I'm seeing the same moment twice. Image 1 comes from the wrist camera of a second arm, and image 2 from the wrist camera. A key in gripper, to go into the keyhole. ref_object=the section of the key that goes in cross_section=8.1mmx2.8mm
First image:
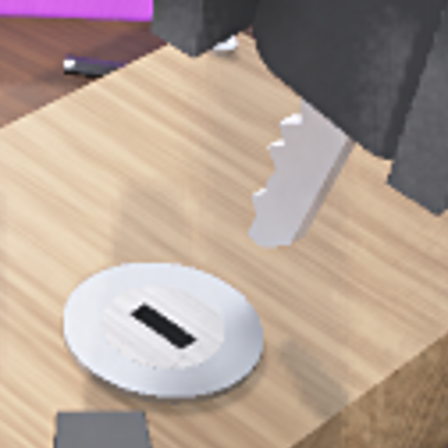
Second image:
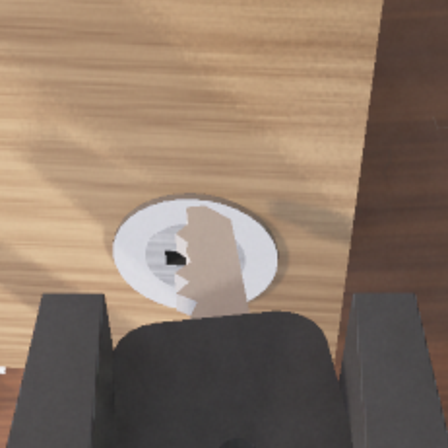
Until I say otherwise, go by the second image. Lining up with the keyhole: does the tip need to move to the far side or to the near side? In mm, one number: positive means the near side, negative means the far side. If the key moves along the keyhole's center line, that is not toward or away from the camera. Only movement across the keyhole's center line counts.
-14.9
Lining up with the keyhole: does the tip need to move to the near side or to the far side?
Far side
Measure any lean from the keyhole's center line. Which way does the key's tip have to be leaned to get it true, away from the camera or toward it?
Toward
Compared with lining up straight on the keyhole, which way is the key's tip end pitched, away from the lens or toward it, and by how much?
Away from the lens, 5°
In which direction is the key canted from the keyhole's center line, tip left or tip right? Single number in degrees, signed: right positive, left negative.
-10
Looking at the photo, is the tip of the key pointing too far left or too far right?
It's pointing too far left.
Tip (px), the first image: (262, 236)
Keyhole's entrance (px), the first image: (163, 326)
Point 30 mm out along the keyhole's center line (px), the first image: (203, 102)
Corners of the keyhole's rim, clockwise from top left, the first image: (127, 313), (145, 302), (198, 339), (181, 351)
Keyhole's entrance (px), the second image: (195, 258)
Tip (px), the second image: (195, 214)
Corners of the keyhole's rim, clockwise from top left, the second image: (165, 250), (224, 252), (224, 267), (166, 264)
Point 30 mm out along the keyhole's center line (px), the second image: (176, 441)
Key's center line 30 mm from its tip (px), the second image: (227, 401)
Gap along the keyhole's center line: 6.0 mm
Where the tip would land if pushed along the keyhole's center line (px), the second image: (199, 181)
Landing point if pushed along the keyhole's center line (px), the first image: (253, 277)
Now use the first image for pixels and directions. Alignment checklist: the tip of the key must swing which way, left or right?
right
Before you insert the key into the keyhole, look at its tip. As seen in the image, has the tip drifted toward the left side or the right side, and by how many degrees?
The left side, 11 degrees
